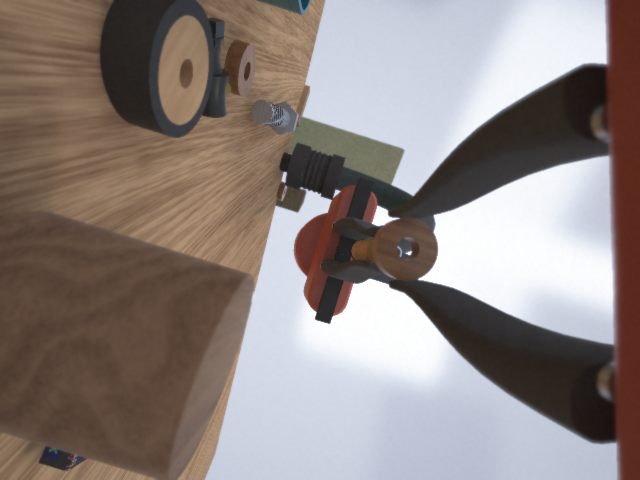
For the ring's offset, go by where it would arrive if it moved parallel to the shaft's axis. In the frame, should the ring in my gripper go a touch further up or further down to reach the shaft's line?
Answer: down
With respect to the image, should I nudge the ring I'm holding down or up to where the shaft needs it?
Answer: down
